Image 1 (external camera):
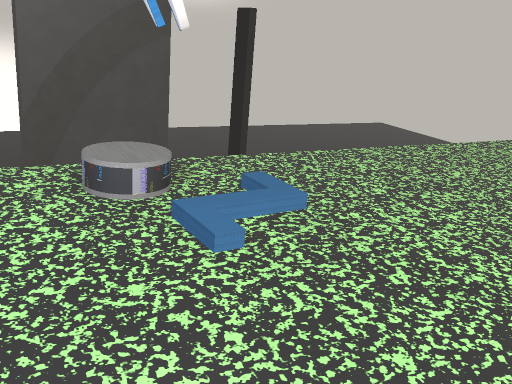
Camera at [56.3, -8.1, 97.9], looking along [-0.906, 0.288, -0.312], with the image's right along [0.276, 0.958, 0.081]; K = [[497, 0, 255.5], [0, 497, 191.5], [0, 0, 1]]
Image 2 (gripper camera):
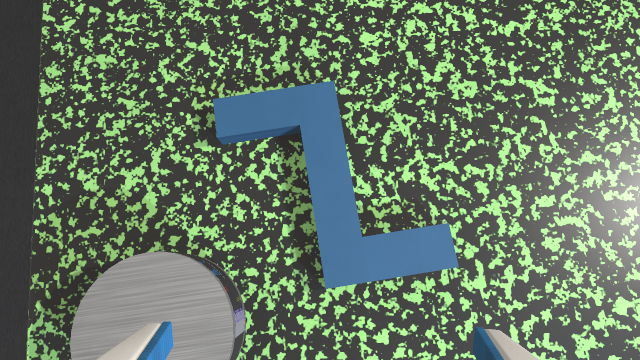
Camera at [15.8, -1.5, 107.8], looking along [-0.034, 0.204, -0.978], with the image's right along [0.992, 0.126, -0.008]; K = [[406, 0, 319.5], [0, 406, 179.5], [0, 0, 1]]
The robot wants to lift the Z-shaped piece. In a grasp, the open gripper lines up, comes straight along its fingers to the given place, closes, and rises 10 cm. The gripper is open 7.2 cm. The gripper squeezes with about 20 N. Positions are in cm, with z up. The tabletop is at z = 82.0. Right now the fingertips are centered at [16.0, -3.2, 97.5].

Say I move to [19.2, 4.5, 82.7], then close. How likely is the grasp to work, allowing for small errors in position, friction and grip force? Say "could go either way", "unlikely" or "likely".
unlikely

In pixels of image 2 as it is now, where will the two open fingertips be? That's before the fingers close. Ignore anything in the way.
[331, 175] and [445, 176]

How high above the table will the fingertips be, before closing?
0.7 cm

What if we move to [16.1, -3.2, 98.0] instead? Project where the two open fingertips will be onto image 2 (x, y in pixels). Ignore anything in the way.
[168, 337] and [484, 343]

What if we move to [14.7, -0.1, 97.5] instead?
[145, 202] and [426, 206]

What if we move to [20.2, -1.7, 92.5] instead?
[341, 285] and [540, 288]

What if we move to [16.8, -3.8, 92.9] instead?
[239, 334] and [447, 337]

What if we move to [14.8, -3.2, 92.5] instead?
[190, 306] and [390, 310]
